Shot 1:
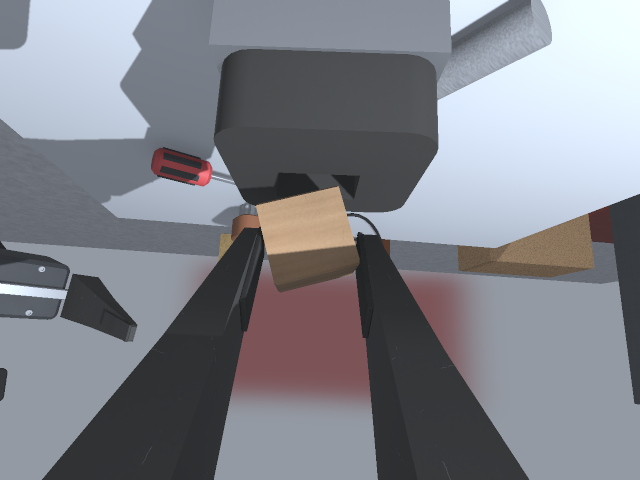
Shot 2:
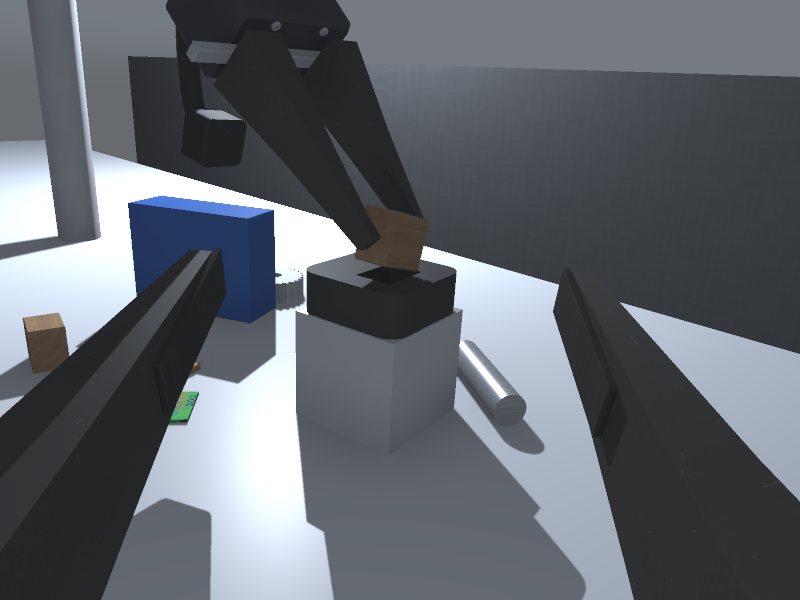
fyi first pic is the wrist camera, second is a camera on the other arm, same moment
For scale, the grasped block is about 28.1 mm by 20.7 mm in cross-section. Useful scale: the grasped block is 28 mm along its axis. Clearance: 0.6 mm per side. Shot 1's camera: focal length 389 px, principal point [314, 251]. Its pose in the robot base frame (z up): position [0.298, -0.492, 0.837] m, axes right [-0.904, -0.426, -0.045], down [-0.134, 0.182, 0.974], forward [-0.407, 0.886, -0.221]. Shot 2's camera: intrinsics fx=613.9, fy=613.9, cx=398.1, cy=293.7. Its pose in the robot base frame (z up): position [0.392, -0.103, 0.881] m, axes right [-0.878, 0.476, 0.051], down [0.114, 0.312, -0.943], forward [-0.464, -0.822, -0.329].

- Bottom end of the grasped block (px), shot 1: [297, 204]
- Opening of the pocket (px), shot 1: [315, 186]
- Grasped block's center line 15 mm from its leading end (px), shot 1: [308, 244]
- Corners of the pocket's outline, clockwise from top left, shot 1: [270, 172], [360, 175], [353, 199], [276, 196]
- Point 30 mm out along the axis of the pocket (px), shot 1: [311, 270]
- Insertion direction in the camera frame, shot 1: [0.04, -0.97, 0.22]
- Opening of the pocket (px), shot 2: [389, 273]
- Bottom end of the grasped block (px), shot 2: [386, 265]
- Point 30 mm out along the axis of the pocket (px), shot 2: [392, 217]
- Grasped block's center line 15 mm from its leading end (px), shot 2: [392, 236]
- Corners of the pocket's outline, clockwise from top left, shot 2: [355, 274], [389, 263], [422, 271], [389, 284]
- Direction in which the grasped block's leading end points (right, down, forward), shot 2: [-0.23, 0.97, 0.09]
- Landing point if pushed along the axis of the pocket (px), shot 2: [385, 276]
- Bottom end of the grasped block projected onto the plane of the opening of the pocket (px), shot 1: [298, 188]
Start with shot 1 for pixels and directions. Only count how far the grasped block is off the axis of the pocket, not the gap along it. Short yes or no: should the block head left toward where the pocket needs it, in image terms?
No
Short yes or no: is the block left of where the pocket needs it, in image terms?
Yes
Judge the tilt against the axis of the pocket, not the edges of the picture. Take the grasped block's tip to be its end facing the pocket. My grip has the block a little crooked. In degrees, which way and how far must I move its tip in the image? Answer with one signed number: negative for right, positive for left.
-17°
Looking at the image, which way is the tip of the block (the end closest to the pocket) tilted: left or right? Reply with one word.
left
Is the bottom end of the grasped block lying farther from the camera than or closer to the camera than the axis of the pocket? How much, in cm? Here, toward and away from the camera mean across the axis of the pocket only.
0.24 cm farther
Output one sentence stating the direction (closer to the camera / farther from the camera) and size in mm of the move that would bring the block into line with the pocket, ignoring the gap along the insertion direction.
Move it 2.4 mm closer to the camera.
